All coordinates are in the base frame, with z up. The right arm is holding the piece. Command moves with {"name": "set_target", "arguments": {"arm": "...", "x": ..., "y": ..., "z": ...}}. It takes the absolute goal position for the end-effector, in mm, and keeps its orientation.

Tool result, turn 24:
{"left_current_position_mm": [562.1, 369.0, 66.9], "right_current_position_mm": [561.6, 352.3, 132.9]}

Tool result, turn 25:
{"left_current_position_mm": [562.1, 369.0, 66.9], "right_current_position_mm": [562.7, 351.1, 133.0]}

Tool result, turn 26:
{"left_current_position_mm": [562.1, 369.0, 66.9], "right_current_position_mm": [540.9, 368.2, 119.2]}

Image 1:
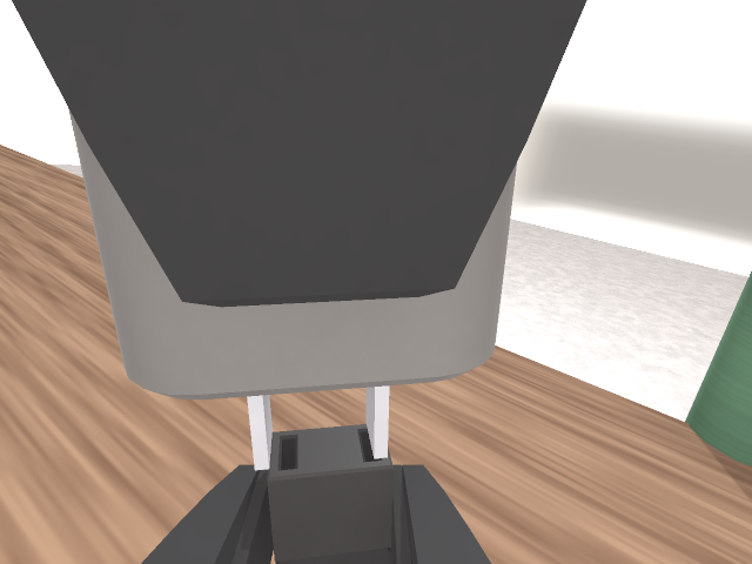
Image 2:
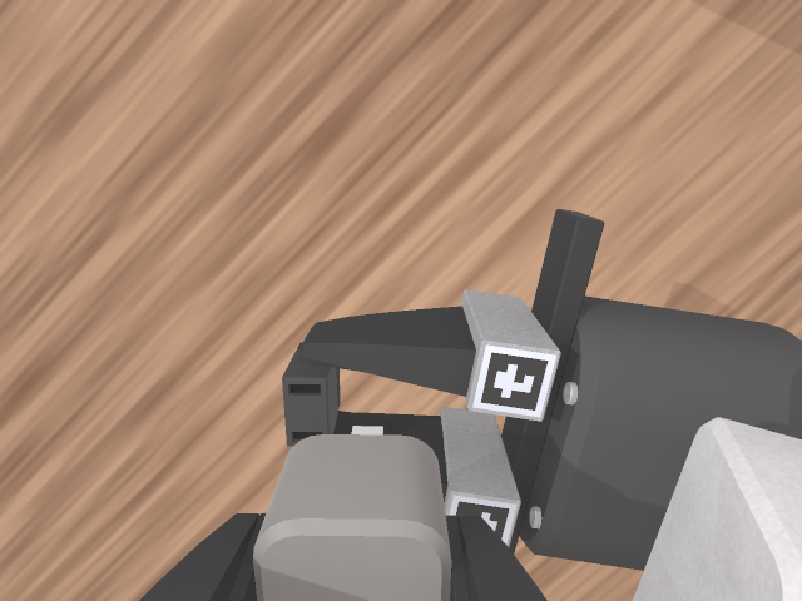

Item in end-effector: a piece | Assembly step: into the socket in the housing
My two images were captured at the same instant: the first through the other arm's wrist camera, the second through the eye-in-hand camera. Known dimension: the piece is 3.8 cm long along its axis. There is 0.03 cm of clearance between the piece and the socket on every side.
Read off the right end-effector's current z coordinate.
119.2
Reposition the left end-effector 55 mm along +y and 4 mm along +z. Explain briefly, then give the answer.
Now at [562.1, 369.0, 66.9]
Move by [0.0, 55.0, 4.0]
x: 562.1 + 0.0 = 562.1
y: 369.0 + 55.0 = 424.0
z: 66.9 + 4.0 = 70.9
=> {"name": "set_target", "arguments": {"arm": "left", "x": 562.1, "y": 424.0, "z": 70.9}}
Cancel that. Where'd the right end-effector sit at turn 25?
[562.7, 351.1, 133.0]
